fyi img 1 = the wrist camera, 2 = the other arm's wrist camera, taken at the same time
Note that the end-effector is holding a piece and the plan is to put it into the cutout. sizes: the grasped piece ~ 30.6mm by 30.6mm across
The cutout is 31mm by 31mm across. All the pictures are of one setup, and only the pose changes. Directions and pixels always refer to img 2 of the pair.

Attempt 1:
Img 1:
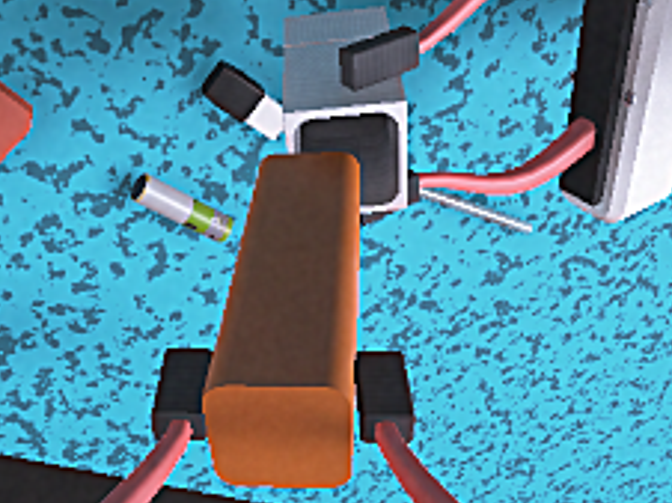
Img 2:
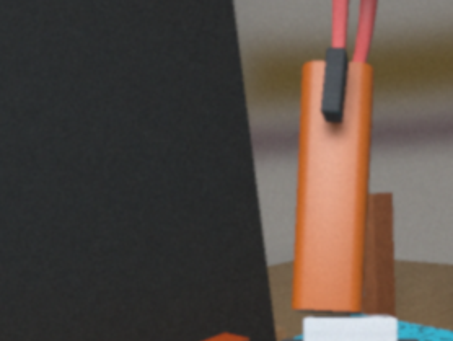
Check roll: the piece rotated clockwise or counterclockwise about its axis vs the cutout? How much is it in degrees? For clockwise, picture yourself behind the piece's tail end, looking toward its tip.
3 deg clockwise

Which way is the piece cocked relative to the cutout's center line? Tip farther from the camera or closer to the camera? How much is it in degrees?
4 deg closer

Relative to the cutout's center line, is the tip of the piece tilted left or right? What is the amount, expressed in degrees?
3 deg left

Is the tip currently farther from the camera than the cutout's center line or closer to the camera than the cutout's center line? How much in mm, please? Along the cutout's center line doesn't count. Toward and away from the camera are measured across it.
12.5 mm farther

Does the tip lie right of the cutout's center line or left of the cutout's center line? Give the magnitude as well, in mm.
9.4 mm left

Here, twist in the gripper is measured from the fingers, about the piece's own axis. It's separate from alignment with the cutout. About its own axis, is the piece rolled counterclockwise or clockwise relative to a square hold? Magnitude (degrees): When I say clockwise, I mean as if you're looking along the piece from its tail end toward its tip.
5 deg counterclockwise
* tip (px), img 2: (328, 312)
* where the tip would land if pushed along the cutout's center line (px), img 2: (328, 316)

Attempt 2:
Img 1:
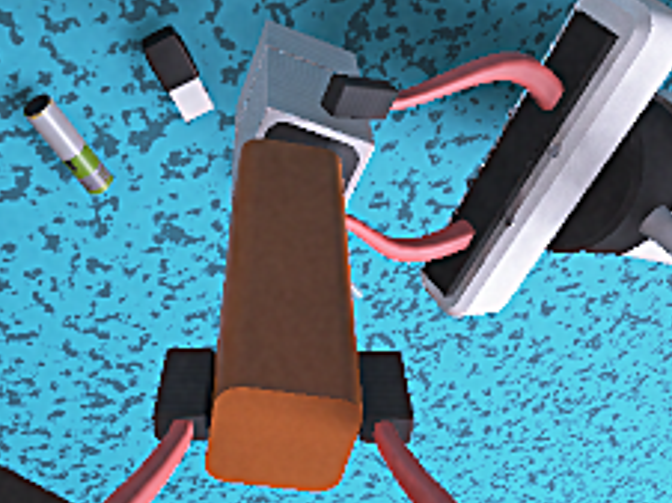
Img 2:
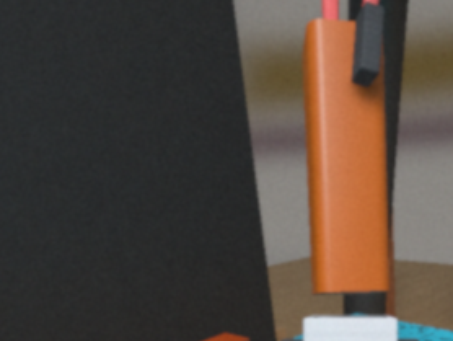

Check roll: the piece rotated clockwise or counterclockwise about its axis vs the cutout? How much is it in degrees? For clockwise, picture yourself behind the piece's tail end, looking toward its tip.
11 deg counterclockwise

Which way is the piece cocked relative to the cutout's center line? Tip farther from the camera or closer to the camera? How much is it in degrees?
1 deg closer

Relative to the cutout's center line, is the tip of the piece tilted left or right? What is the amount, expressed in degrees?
2 deg right

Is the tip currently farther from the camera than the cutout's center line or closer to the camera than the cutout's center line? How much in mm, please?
5.3 mm farther

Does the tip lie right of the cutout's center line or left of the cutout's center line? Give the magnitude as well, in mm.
0.4 mm left

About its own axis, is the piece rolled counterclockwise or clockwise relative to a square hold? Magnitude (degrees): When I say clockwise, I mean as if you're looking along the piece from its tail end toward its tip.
9 deg clockwise
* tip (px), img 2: (349, 292)
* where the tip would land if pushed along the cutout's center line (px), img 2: (349, 316)
